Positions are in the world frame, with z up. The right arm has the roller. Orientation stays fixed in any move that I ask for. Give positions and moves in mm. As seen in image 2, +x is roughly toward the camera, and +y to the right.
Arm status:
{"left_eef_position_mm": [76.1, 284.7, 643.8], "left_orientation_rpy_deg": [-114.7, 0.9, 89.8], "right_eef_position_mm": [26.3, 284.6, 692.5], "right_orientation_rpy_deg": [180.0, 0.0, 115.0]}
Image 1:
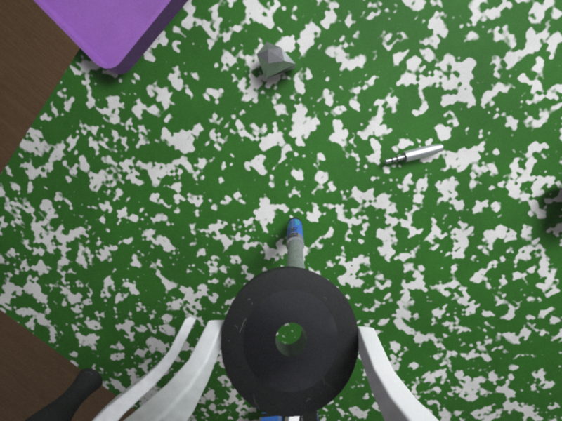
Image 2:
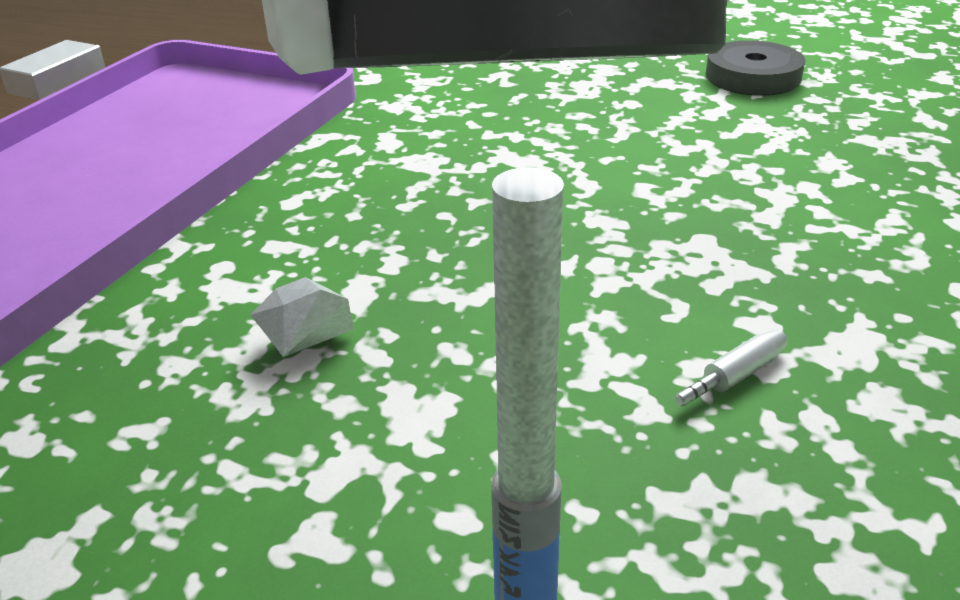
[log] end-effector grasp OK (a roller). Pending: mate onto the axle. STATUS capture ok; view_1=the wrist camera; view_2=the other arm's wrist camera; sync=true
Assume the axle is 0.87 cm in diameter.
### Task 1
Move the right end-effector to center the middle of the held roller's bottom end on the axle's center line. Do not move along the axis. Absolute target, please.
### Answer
[21.0, 285.2, 692.5]
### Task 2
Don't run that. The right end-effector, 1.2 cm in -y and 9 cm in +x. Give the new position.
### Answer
[116.3, 272.6, 692.5]
